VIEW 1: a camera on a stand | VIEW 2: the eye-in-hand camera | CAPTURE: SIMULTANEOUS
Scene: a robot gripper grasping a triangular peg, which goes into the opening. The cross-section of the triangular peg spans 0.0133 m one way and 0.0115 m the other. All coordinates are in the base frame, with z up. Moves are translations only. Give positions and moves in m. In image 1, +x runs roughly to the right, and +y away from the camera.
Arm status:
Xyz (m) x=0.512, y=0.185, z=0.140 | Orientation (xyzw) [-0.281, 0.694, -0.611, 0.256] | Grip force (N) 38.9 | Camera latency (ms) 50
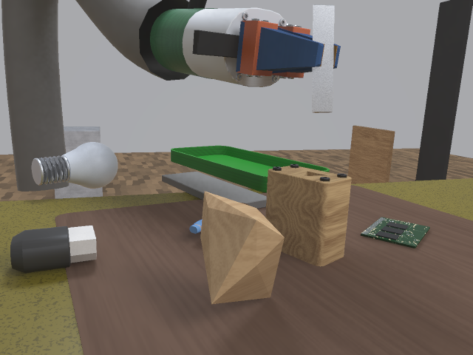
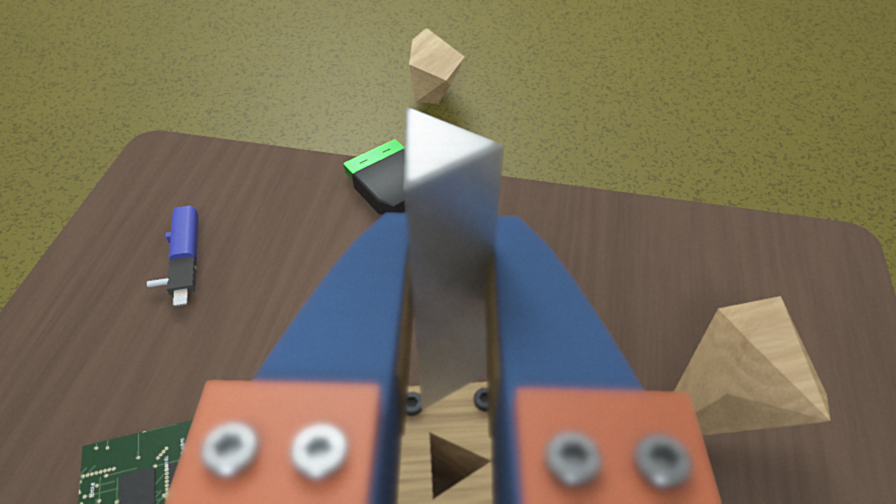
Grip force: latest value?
38.9 N
